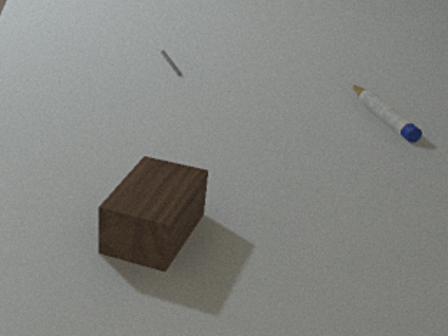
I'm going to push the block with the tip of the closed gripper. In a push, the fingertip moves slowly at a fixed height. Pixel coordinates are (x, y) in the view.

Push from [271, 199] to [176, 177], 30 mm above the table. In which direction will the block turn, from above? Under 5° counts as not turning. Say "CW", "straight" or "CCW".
CCW
